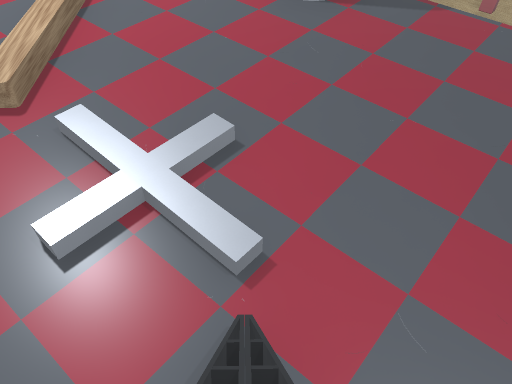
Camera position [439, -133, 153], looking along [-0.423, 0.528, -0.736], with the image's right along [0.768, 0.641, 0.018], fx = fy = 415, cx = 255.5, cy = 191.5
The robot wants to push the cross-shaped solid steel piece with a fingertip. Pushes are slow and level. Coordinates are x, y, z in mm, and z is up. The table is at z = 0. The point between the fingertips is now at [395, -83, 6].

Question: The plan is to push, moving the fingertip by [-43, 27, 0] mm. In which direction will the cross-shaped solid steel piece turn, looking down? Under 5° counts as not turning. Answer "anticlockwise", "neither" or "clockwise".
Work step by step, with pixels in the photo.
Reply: The push goes from [244, 329] to [211, 225].
In the photo, it goes mostly up.
The center of mass is at [146, 176].
The push's line passes right of the center of mass.
Pushing up, right of the center of mass, turns it counterclockwise.
Answer: anticlockwise

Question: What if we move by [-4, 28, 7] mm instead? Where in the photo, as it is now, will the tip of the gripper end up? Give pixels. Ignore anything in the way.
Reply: [284, 263]
